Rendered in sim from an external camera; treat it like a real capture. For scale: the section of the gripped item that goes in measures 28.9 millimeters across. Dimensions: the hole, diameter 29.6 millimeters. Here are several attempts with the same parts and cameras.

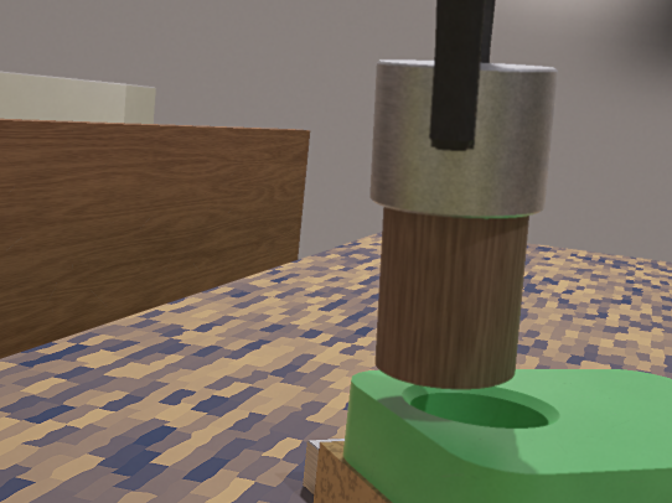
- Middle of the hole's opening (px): (480, 403)

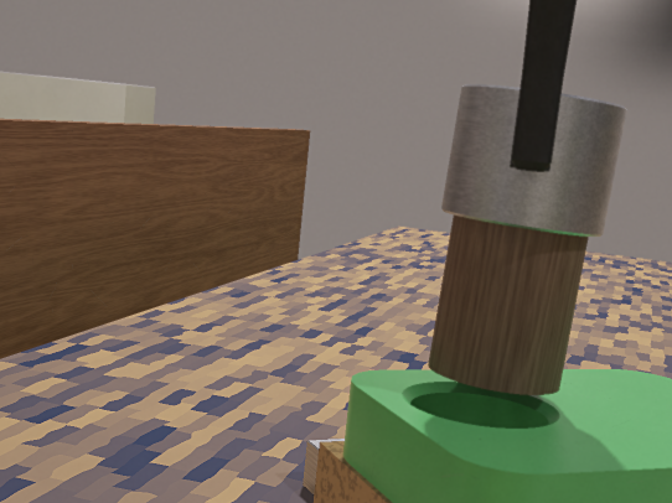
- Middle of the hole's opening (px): (480, 403)

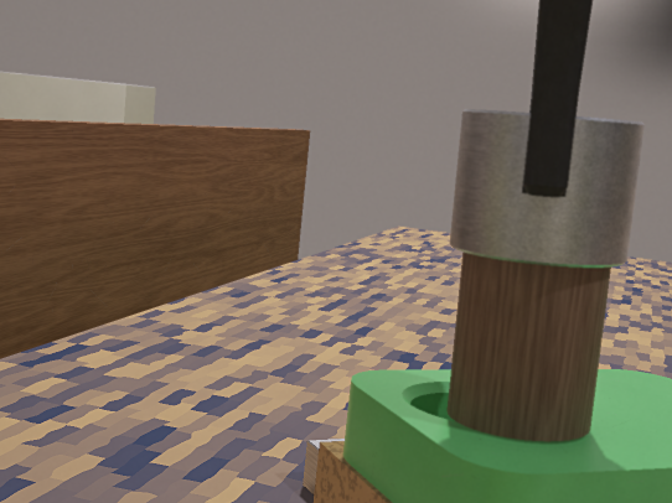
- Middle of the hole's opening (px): (480, 403)

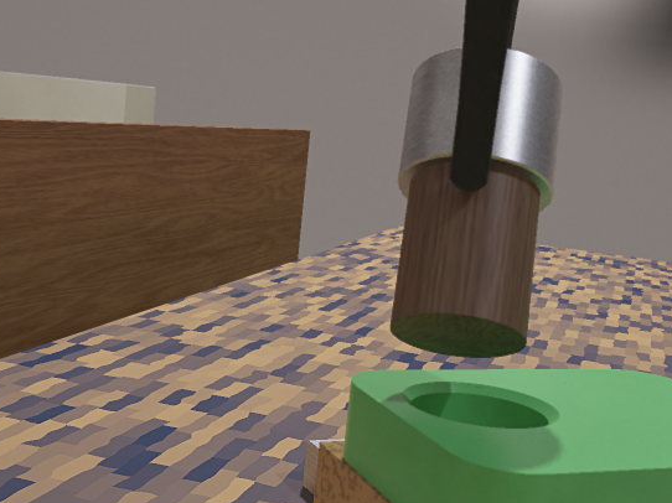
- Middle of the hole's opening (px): (480, 403)

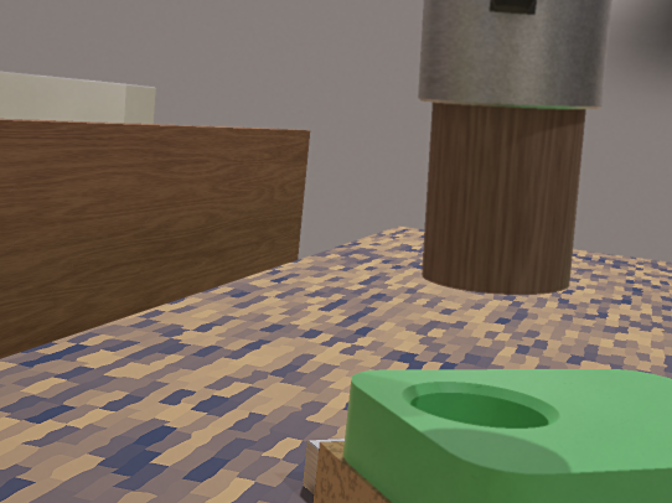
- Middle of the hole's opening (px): (480, 403)
